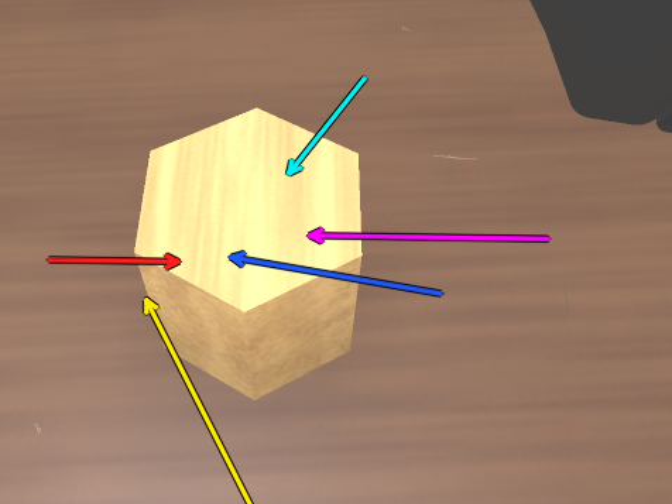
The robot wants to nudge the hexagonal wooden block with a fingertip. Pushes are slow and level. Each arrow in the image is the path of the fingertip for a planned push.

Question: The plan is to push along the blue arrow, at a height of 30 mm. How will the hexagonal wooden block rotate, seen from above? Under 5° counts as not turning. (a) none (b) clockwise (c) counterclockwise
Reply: b
